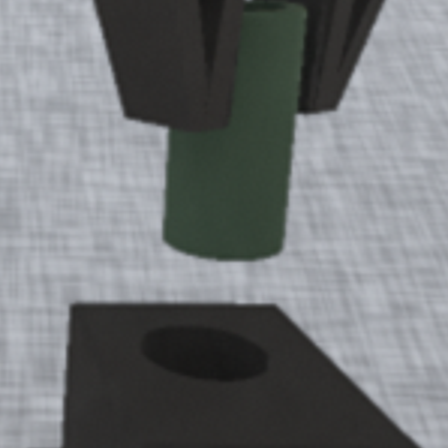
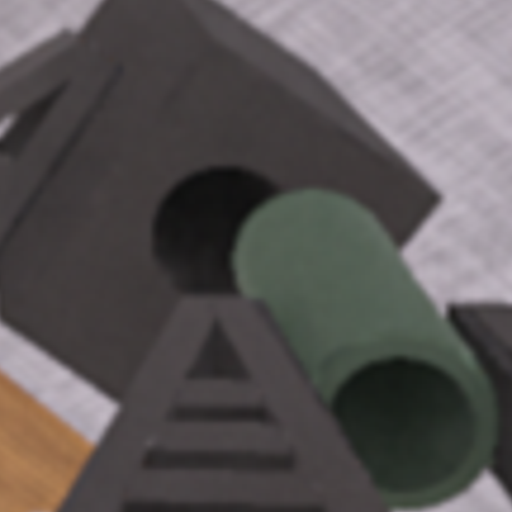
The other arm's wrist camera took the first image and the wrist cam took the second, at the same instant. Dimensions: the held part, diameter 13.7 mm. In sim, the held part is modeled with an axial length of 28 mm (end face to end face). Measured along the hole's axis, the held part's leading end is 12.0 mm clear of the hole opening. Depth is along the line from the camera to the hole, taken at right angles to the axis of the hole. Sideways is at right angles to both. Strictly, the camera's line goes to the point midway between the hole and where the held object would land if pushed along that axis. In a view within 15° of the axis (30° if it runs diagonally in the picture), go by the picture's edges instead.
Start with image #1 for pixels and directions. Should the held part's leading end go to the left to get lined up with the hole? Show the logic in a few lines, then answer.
Tip at (221, 240), hole at (203, 351)
Gap along the axis ≈ 12.0 mm
Pushed straight in, it lands at (211, 333)
Its miss has a component of 6.7 px to the right
Scale that way ≈ 8.88 px/mm
Offset = 6.7 / 8.88 = 0.8 mm
Answer: Yes

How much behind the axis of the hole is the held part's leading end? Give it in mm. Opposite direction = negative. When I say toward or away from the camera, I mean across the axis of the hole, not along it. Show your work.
Image #1: tip at (221, 240), hole at (203, 351)
Image #2: tip at (313, 263), hole at (225, 237)
Let g be the gap along the axis, d the offset away from image #1's camera, and s the offset to the right in image #1
s ≈ 0.8 mm
In image #1 it looks 13.3 mm out along the axis: 0.91 g + 0.41 d = 13.3
In image #2 it looks 5.8 mm across the axis (right is positive): 0.99 d + 0.11 s = 5.8
Solving: g = 12.0 mm, d = 5.8 mm
Answer: 5.8

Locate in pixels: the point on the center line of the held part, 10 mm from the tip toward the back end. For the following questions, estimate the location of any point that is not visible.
(227, 159)

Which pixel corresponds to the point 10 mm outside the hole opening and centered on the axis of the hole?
(211, 271)

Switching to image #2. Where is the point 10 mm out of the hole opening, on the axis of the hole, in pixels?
(249, 280)

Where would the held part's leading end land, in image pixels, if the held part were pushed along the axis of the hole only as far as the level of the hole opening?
(279, 212)
